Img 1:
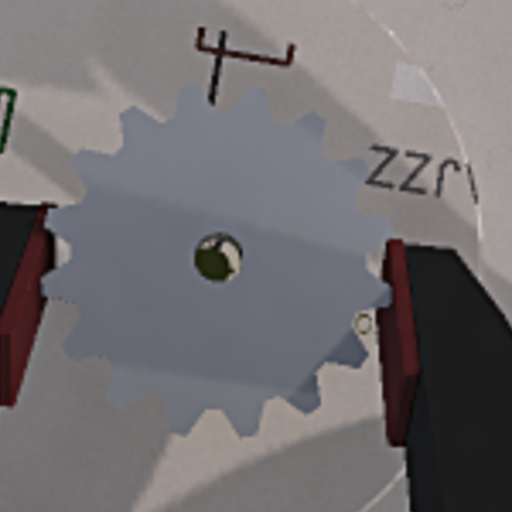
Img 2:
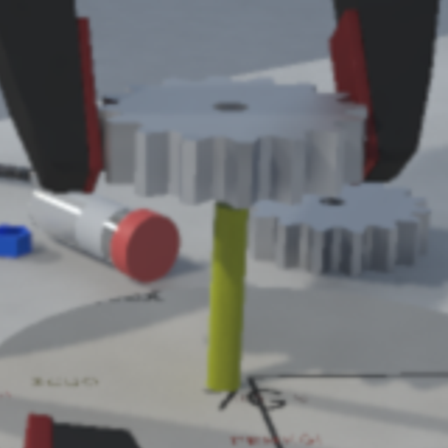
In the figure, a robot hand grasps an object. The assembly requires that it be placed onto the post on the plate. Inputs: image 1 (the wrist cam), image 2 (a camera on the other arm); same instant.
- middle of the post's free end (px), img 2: (231, 204)
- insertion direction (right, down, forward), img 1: [-0.02, 0.18, 0.98]
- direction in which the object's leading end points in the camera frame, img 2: [0.02, 0.94, 0.33]
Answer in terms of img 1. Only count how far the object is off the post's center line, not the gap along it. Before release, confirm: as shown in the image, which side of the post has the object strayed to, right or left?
Right
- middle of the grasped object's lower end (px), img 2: (228, 168)
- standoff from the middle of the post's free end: 7 mm
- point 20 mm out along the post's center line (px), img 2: (237, 90)
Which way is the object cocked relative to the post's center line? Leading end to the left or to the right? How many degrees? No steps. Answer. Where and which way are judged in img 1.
0.4° left
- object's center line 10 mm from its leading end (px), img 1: (218, 257)
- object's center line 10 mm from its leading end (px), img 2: (230, 110)
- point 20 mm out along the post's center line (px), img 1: (209, 257)
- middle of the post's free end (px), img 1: (209, 268)
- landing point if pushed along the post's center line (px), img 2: (226, 205)
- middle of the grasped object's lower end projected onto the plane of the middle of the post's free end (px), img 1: (217, 266)
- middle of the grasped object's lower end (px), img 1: (217, 262)
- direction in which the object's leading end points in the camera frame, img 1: [-0.03, 0.17, 0.99]
